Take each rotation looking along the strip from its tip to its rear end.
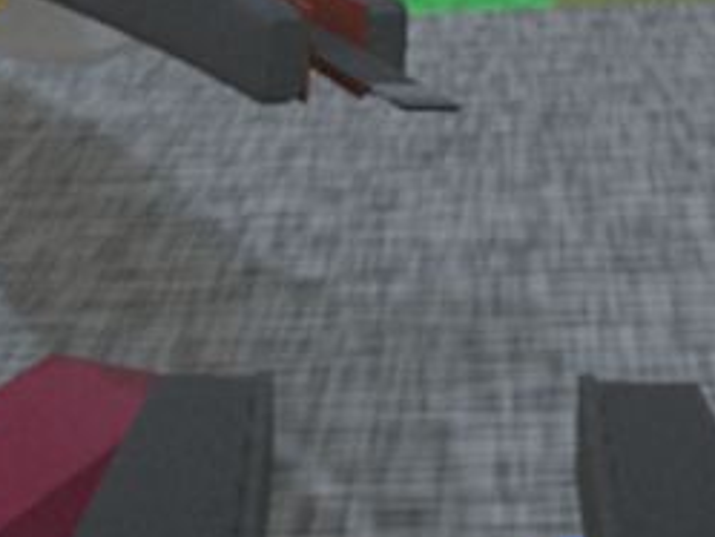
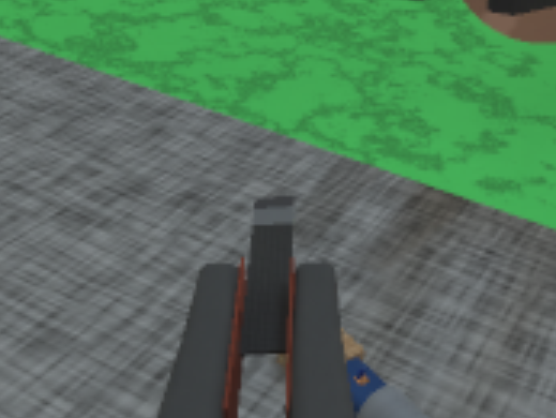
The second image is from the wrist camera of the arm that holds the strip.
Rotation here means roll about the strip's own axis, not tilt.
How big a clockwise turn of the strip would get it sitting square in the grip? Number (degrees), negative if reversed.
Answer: -4
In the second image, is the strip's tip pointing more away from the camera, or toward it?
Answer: away
